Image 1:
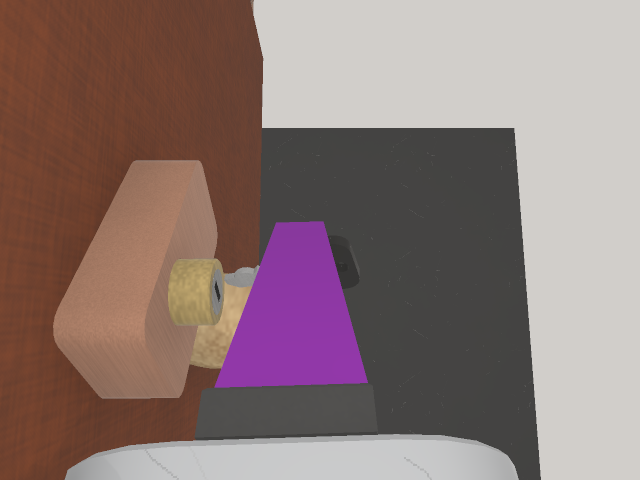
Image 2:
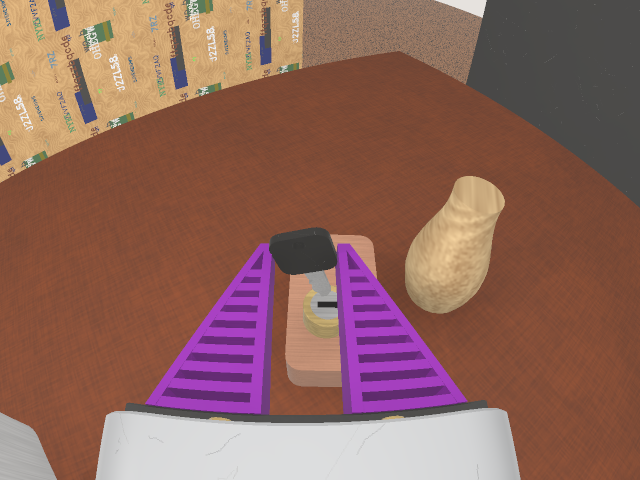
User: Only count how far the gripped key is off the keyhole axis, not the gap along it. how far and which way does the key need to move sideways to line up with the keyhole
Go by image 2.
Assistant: 1.7 mm right
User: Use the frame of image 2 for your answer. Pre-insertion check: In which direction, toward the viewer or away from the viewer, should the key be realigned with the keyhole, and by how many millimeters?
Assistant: Toward the viewer, 3.2 mm
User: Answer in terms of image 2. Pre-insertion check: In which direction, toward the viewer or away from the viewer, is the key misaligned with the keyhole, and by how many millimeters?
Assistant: Away from the viewer, 3.2 mm
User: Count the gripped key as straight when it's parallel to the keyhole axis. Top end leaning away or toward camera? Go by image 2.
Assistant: toward
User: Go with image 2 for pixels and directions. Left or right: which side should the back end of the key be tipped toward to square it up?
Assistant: Right
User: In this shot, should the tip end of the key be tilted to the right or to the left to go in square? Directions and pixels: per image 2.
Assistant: It should be tilted to the left.
